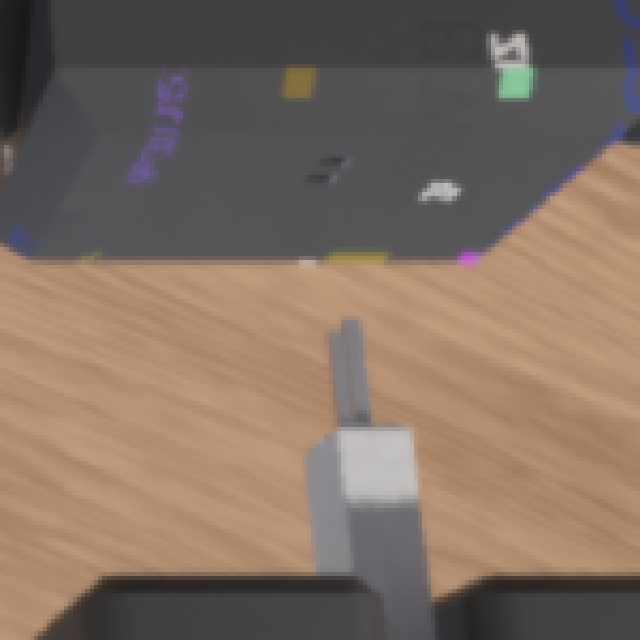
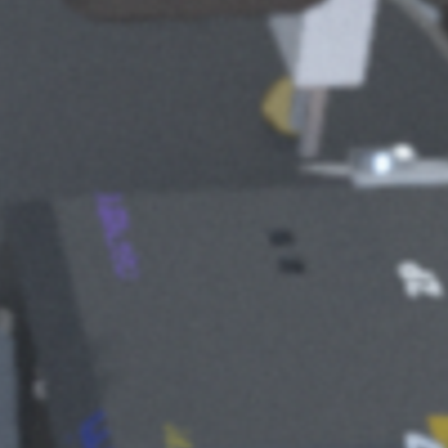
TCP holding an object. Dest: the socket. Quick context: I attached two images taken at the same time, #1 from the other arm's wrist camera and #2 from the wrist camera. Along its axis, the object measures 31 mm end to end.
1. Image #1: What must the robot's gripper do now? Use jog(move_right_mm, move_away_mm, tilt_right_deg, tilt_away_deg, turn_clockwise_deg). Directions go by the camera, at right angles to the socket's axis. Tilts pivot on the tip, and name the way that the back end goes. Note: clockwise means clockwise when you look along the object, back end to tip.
jog(0.0, 0.0, 0, 0, 0)
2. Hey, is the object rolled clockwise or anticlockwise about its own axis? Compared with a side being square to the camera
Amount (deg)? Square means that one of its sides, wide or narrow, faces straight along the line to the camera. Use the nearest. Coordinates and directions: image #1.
Hard to tell from this view: probably between 26° clockwise and 4° anticlockwise. I'd look again from closer, or from another side.
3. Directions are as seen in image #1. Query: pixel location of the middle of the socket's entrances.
[326, 172]
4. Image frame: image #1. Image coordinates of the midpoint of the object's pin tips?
[343, 325]
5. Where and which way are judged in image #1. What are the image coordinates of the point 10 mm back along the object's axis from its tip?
[365, 524]
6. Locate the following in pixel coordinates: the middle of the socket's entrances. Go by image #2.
[285, 250]
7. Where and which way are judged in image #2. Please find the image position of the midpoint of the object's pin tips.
[301, 138]
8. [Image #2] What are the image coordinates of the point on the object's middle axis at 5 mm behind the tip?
[312, 66]
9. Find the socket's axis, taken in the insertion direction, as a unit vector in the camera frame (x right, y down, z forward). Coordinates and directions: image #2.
[0.03, 0.82, 0.57]
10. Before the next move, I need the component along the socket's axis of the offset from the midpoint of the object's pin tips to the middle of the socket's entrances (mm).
8.2
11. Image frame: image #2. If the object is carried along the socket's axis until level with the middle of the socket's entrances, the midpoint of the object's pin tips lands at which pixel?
[285, 250]
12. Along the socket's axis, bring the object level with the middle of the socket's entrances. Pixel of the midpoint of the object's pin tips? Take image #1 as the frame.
[326, 172]
